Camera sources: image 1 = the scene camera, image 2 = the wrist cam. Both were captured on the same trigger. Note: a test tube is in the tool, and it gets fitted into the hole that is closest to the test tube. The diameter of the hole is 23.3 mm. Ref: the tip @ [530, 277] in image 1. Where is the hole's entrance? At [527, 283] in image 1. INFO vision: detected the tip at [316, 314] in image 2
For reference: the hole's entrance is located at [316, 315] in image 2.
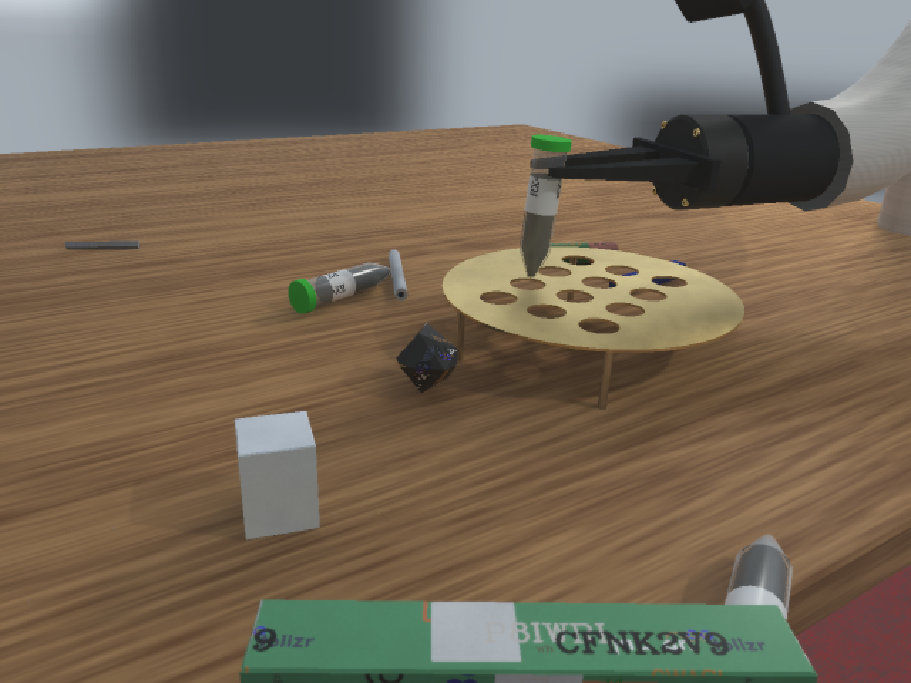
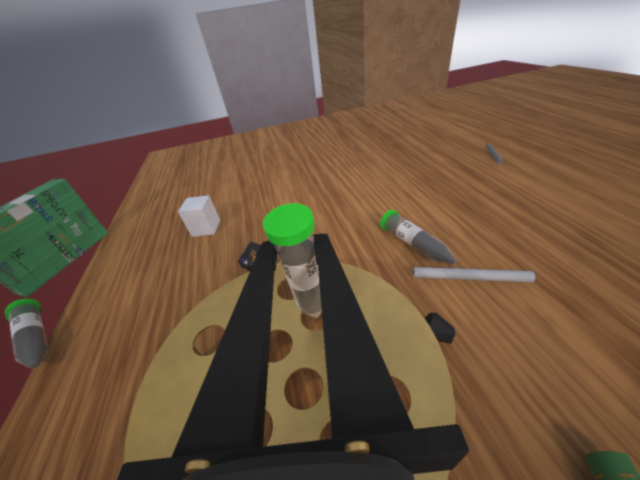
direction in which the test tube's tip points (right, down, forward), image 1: [-0.10, 0.91, 0.40]
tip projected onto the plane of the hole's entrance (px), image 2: [316, 318]
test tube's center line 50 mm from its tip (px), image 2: [302, 269]
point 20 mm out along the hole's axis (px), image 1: [529, 254]
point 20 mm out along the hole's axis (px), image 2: [312, 298]
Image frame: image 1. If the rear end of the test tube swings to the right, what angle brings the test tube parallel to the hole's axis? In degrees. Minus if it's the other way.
-4
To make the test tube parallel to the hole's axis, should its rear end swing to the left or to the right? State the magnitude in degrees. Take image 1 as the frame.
left, 4°
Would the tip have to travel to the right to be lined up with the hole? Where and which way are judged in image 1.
no
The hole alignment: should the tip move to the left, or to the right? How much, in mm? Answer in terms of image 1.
left, 1.6 mm
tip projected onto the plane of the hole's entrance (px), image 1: [530, 283]
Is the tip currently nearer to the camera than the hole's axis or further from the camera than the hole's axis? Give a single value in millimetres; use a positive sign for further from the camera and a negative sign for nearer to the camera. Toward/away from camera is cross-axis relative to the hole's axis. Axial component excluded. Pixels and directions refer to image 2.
-1.9
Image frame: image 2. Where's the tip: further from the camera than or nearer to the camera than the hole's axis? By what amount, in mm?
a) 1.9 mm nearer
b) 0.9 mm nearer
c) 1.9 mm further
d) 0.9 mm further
a
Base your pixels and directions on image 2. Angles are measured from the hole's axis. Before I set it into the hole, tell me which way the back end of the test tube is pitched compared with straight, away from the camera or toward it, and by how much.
Toward the camera by 3°
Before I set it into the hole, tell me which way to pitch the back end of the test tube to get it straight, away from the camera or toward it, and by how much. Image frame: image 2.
Away from the camera by 3°
